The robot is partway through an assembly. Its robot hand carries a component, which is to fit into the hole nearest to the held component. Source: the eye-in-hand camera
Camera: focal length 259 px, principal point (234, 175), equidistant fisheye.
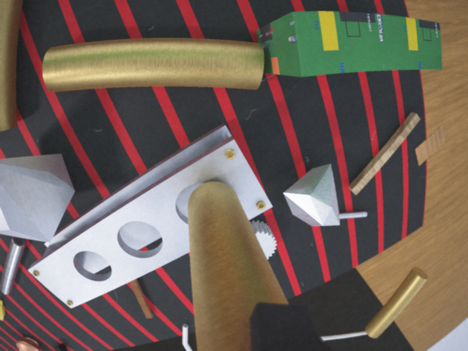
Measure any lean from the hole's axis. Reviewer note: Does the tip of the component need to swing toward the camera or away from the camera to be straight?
The tip needs to swing 4° toward the camera.
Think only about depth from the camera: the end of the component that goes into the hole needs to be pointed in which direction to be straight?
Toward the camera
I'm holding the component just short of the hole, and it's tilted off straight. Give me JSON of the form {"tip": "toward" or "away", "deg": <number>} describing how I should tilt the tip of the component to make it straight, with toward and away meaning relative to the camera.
{"tip": "toward", "deg": 4}
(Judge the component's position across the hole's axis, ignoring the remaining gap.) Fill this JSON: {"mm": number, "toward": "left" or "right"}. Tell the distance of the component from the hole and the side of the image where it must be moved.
{"mm": 6.9, "toward": "left"}
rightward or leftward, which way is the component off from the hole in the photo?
rightward
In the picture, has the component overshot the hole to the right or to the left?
It has overshot to the right.
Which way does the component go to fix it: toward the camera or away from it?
Away from the camera, 1.0 mm.
